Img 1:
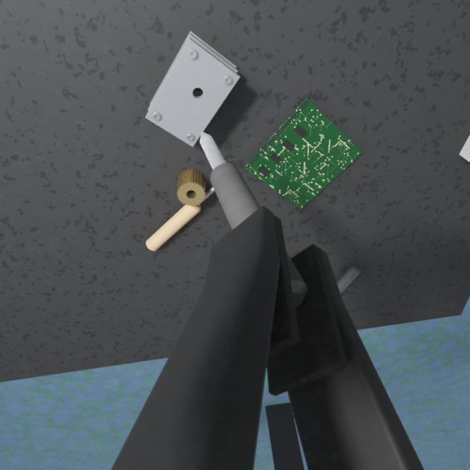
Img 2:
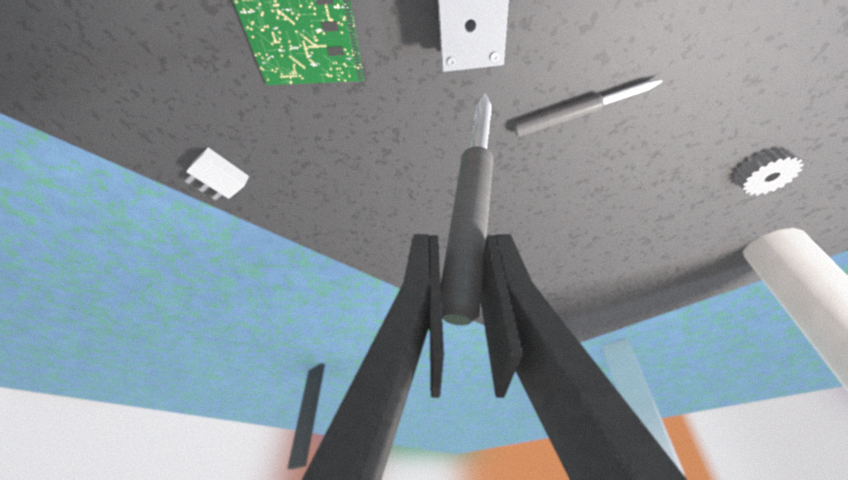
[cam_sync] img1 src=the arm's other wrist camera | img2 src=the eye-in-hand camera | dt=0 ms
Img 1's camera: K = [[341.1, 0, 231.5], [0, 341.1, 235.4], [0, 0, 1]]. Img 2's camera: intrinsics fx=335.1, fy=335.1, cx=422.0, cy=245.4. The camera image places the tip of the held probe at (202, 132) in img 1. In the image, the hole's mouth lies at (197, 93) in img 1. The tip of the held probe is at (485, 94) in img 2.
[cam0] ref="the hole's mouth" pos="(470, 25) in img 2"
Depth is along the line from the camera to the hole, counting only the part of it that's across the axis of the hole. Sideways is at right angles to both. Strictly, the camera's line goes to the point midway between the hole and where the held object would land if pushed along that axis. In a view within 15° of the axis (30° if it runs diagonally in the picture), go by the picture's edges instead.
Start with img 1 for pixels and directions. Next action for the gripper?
Tilt the held probe's tail end 12° left, pivoting on its tip. Move the held probe 2 mm left and 3 mm to the far side. Then guide it straight in.

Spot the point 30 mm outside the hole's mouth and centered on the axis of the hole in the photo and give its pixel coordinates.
(197, 109)

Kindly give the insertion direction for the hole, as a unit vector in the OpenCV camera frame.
[-0.08, -0.63, 0.78]

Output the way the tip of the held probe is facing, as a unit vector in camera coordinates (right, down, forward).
[-0.28, -0.63, 0.72]

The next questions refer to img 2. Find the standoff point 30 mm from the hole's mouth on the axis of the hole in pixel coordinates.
(476, 47)

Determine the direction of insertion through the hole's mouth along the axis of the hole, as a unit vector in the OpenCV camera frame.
[0.00, -0.77, 0.64]

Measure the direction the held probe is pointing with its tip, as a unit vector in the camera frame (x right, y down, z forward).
[0.17, -0.82, 0.54]

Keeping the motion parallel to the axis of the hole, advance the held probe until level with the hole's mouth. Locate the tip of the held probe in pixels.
(470, 33)

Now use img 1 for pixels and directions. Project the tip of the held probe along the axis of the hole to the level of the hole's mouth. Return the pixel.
(201, 88)
